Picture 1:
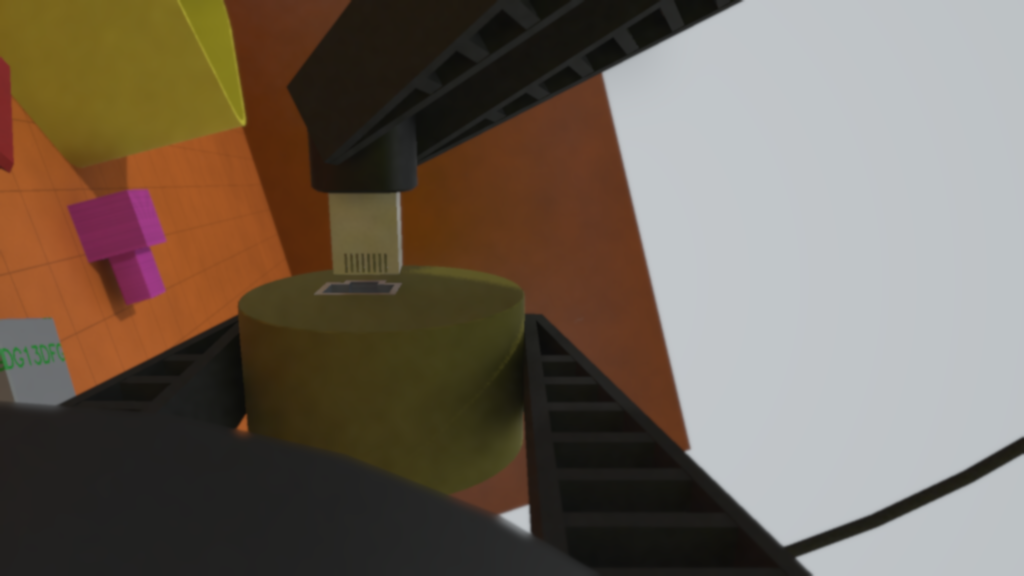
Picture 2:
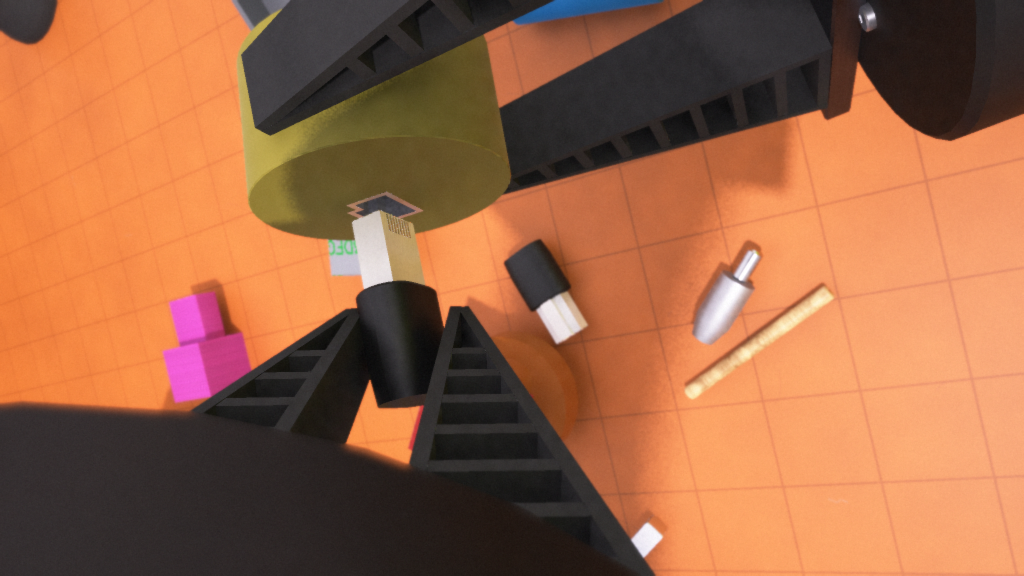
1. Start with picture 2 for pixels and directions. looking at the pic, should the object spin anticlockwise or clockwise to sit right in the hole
clockwise
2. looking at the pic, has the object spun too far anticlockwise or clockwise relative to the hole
anticlockwise
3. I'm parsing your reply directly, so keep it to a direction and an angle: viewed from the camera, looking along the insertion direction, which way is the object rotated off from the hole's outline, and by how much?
counterclockwise 3.0°
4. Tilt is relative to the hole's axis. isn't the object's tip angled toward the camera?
no
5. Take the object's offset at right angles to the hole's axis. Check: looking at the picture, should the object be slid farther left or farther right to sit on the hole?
Farther right
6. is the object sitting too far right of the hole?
no
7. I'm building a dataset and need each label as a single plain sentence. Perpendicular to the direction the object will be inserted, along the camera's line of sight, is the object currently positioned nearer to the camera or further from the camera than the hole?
It is positioned nearer to the camera.
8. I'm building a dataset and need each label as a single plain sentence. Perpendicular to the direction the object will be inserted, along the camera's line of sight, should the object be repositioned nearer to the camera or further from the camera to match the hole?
It should be repositioned further from the camera.
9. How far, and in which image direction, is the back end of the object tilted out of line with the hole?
3.1° to the right
